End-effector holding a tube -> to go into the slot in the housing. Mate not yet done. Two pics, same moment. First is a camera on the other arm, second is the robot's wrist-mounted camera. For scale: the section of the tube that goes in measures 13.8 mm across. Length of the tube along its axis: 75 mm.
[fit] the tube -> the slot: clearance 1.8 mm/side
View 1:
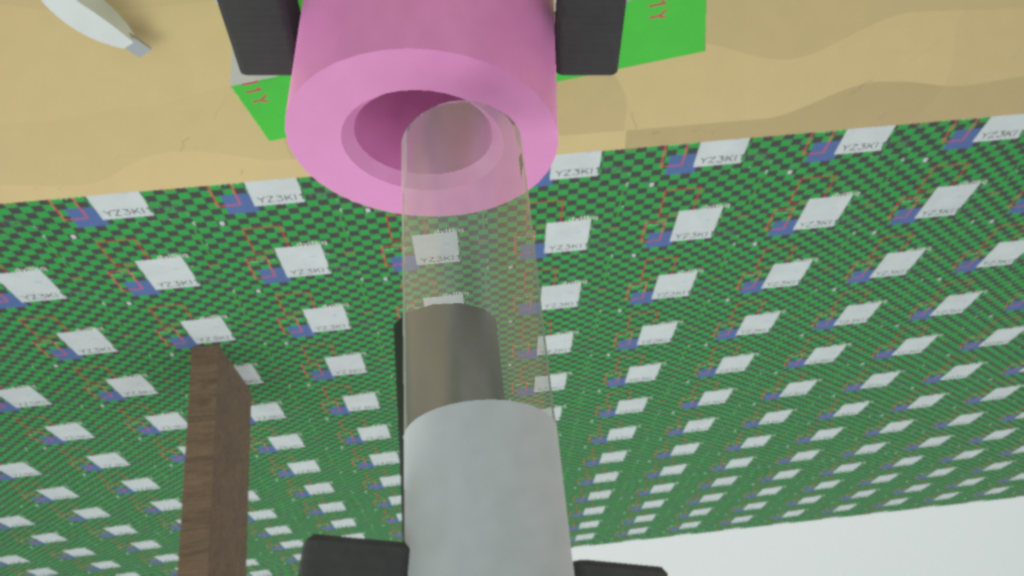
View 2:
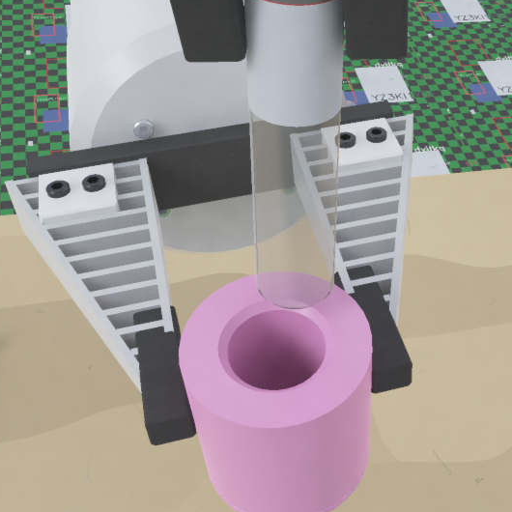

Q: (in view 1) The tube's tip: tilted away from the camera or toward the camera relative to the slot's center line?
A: Away
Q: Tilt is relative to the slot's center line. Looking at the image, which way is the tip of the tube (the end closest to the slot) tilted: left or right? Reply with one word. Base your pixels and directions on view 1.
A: left
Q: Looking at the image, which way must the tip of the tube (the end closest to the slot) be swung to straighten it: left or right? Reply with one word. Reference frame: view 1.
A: right
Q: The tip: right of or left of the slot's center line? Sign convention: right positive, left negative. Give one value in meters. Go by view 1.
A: 0.005
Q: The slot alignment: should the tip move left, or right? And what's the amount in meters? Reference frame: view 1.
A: Left, 0.005 m
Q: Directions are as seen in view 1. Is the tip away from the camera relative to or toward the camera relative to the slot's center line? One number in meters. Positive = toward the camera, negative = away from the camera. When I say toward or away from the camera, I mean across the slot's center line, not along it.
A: 0.008
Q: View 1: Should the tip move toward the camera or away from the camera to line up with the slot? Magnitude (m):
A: Away, 0.008 m
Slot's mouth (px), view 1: (423, 143)
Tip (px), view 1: (461, 141)
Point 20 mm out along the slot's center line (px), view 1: (414, 284)
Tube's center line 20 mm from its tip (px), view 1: (470, 282)
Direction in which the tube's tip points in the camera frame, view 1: [-0.08, -0.82, 0.57]
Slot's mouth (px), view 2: (276, 343)
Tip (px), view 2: (295, 285)
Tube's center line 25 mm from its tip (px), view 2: (295, 169)
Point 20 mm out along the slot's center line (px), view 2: (267, 269)
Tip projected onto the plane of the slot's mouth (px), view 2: (296, 304)
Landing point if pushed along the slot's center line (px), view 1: (462, 103)
